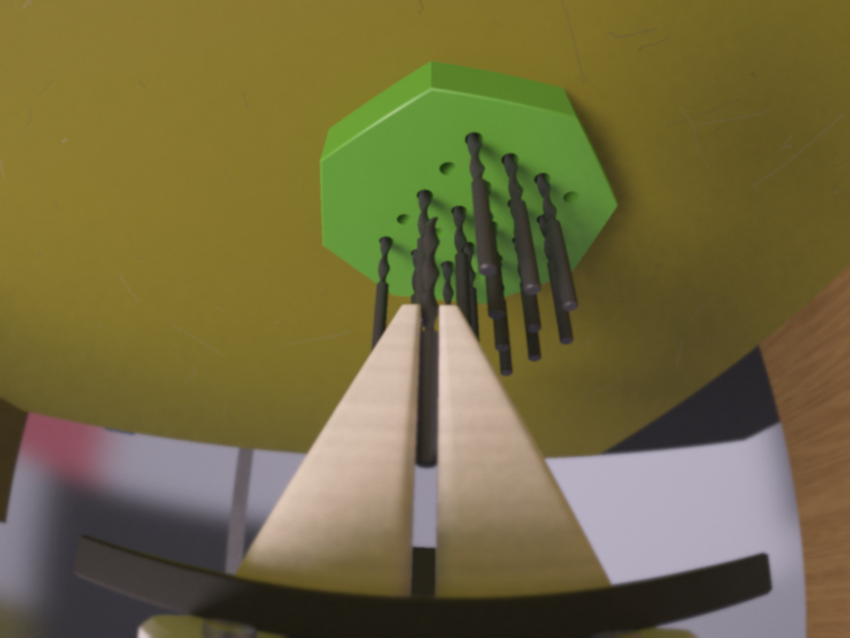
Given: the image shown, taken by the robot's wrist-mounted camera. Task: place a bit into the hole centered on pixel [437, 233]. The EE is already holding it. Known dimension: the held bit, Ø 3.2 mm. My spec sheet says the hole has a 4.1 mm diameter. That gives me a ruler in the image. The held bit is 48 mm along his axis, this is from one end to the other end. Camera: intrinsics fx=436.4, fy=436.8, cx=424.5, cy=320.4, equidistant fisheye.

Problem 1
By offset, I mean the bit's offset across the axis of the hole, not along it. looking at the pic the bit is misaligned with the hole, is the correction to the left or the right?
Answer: to the right
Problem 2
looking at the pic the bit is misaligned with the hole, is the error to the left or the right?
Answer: to the left
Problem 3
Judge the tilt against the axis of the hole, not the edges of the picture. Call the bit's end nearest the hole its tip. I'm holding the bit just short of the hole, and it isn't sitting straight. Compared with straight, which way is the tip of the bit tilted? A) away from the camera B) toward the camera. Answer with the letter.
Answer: A
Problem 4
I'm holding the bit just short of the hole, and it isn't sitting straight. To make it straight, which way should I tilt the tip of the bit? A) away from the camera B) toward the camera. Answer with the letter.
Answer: B
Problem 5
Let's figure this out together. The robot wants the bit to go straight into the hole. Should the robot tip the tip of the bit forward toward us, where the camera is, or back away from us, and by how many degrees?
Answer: Forward toward us, 5.0 degrees.
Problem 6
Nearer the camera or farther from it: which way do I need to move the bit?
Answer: Farther from it.
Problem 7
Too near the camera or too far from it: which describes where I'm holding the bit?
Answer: Too near the camera.
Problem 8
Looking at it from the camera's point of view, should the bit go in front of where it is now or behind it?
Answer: behind
